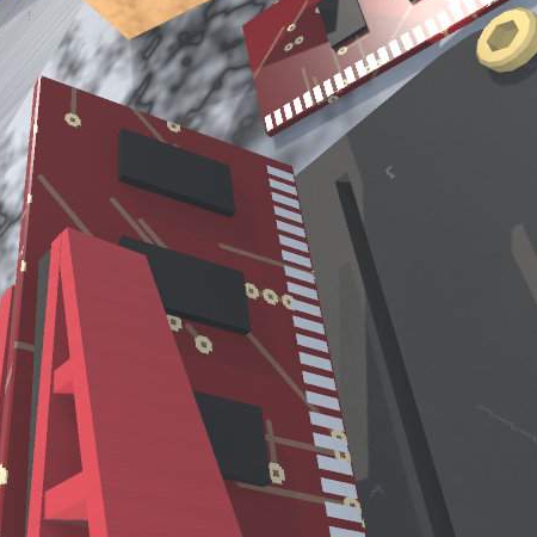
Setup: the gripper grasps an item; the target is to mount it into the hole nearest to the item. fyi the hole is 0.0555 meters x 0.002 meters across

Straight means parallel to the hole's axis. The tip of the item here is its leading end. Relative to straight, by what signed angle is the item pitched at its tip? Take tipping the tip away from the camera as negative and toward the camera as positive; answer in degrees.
+5.0°
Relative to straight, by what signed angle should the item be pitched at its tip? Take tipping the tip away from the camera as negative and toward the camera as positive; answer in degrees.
-5.0°
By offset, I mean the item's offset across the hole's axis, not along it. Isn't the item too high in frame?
No
